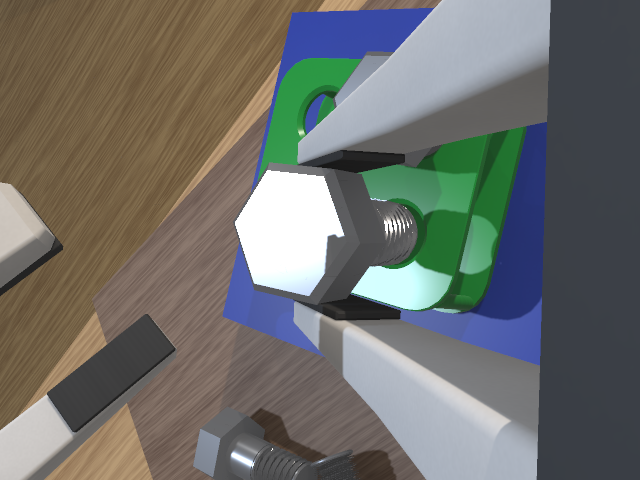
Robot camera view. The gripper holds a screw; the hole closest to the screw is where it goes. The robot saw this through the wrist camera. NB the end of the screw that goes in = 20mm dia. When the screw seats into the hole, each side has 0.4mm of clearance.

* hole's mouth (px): (394, 233)
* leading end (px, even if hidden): (389, 232)
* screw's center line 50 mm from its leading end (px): (301, 232)
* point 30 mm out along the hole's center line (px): (344, 220)
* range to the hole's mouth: 20.8 cm
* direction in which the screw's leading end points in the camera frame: [0.52, 0.00, 0.85]
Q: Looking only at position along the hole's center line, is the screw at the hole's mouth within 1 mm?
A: no
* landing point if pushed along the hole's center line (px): (410, 238)
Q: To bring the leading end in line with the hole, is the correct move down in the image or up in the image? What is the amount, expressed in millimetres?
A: 0 mm
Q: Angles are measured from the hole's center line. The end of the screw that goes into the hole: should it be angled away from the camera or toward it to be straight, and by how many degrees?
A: Toward the camera, 7°
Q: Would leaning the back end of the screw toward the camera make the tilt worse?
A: Yes
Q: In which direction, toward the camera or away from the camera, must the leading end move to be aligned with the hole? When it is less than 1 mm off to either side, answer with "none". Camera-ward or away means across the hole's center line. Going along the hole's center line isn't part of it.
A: away
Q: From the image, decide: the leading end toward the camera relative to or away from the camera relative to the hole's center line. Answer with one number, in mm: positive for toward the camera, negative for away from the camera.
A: 6
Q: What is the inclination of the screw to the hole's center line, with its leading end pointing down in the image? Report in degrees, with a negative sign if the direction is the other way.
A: -6
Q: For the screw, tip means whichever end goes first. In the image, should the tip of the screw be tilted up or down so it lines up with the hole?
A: down
